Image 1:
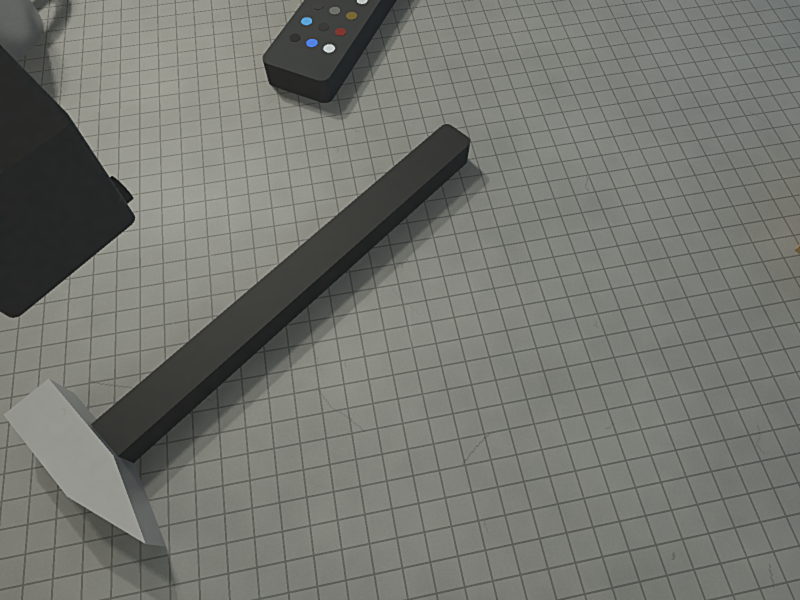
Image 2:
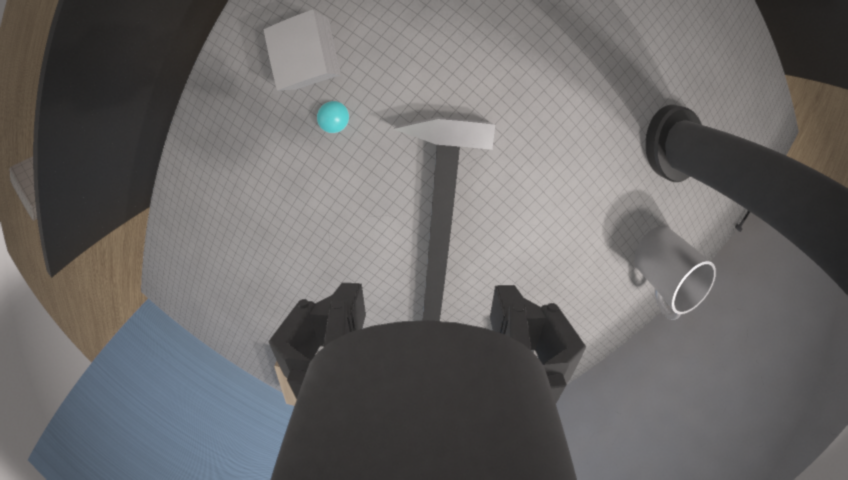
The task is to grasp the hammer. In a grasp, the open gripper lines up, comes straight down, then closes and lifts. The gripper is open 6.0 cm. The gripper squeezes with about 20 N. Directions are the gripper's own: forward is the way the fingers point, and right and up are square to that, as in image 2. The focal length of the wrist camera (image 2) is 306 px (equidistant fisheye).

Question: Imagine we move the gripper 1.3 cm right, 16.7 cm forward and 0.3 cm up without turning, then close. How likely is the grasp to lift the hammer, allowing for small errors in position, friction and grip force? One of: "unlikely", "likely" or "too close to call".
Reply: too close to call

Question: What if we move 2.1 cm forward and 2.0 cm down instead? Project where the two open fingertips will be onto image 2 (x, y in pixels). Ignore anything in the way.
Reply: (374, 304) and (481, 305)

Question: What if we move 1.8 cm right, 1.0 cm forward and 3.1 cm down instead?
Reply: (406, 332) and (513, 331)
